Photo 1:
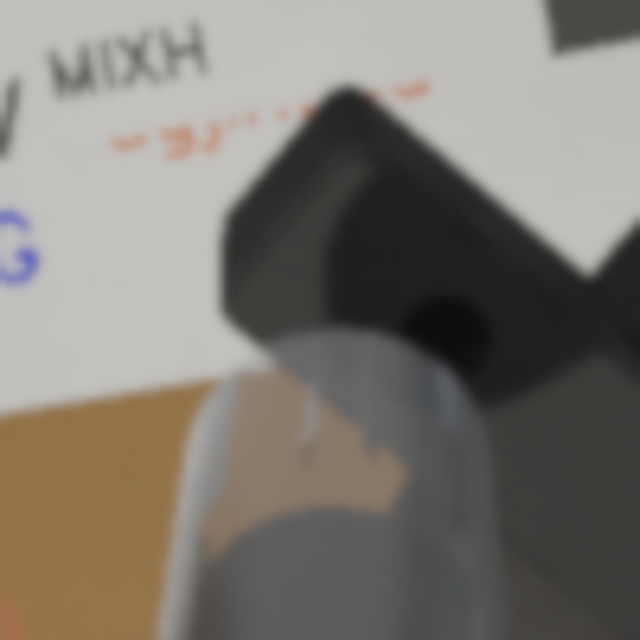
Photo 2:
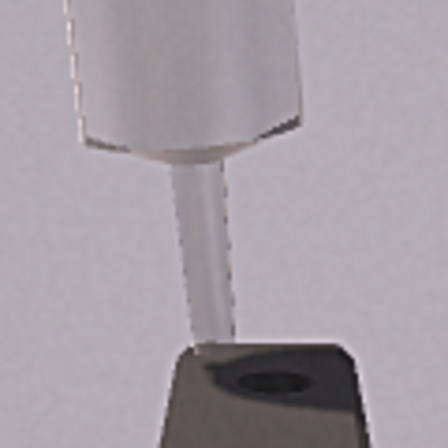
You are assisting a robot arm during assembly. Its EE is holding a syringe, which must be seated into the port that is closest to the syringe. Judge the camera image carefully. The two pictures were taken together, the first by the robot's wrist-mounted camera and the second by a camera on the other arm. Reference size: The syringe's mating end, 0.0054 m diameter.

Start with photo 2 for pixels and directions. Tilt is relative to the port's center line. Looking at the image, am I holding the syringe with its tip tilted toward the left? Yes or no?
No
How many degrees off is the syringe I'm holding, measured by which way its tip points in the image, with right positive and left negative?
5°
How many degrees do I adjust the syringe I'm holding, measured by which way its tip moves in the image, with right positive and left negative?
-5°
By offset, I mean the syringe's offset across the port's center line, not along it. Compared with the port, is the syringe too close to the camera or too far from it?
Too far
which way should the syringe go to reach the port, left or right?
right
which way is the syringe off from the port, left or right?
left
